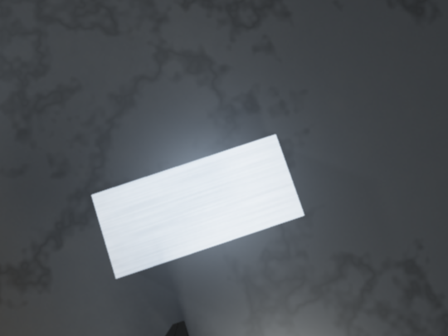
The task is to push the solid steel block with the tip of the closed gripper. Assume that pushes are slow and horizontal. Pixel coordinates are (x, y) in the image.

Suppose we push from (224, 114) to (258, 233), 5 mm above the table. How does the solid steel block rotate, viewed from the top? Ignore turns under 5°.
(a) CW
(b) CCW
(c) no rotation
a
